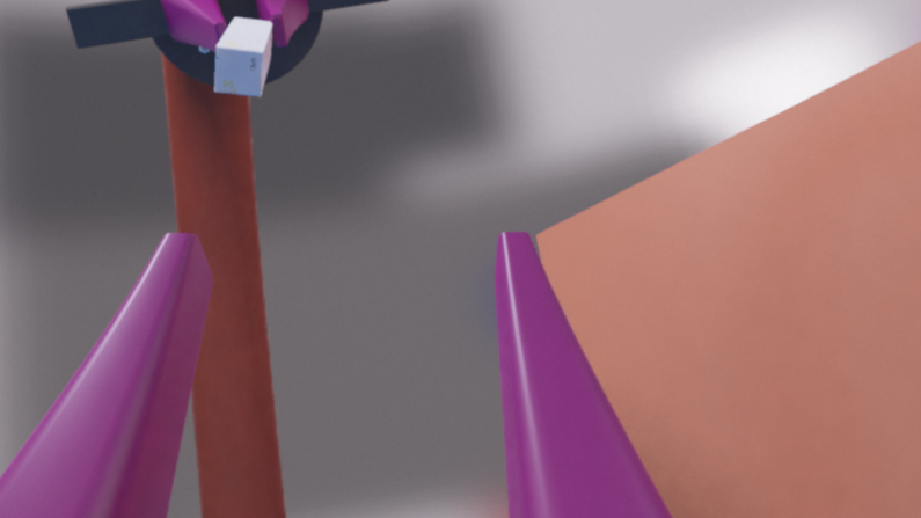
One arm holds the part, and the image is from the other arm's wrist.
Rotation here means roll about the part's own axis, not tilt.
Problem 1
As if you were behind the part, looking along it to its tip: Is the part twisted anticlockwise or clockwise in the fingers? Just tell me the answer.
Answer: anticlockwise

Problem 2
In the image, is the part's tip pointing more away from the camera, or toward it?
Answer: toward
